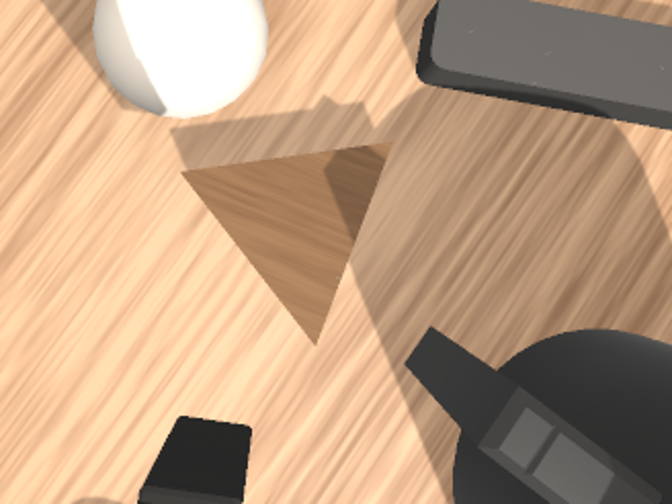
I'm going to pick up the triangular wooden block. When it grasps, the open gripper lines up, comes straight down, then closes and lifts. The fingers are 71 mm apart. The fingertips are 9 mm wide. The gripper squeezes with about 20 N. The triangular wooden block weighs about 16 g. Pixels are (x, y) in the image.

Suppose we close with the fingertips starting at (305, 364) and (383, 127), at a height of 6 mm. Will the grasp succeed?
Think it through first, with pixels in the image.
Way in: clear.
The fingers overlap it by 12 mm from their tips.
Width at the pads: 57 mm
Once gripped, the pads press on it head-on.
Weight: about 16 g
Center of mass: (295, 218), 16 mm horizontally from the middle of where it's gripped
The pads can hold that.
Answer: Yes
